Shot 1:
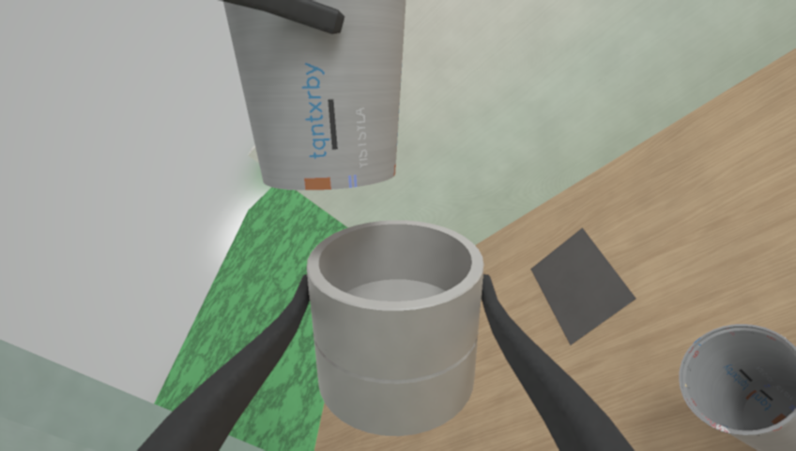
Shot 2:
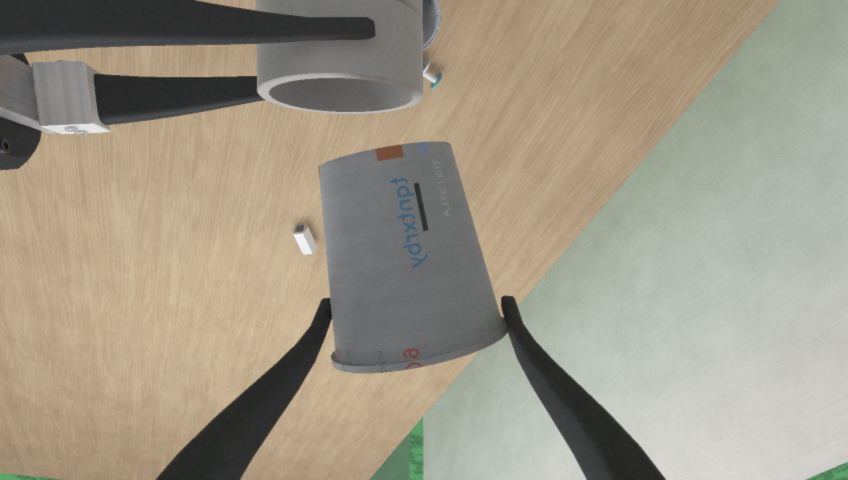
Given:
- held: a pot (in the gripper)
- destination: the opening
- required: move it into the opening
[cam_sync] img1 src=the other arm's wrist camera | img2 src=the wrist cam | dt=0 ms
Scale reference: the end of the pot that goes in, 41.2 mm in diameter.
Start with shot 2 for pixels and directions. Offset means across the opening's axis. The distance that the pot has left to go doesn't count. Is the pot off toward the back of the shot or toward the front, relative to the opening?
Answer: Toward the front

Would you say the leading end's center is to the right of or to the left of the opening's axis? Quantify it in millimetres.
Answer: 13.5 mm right

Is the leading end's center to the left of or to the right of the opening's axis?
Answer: right

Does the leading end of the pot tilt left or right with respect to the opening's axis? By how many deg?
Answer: 10 degrees left

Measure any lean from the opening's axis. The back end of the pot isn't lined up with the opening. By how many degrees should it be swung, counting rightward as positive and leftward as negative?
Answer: -10°
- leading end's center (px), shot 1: (330,176)
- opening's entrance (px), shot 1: (395,257)
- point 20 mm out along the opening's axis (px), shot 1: (395,198)
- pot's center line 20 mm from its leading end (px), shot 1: (325,111)
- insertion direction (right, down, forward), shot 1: [0.00, 0.90, 0.44]
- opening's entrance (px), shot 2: (342,97)
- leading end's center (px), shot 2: (385,157)
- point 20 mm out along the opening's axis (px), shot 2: (343,156)
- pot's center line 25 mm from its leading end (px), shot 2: (400,236)
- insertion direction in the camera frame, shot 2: [-0.01, -1.00, -0.03]
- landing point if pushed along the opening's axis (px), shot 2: (384,83)
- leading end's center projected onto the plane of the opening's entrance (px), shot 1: (334,239)

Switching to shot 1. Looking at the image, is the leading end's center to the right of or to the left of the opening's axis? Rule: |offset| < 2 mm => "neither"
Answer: left

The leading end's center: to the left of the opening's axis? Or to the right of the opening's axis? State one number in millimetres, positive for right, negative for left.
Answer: -19.4

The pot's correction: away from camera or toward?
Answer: Toward the camera.

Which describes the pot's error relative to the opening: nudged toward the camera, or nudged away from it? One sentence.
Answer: It's nudged away from the camera.
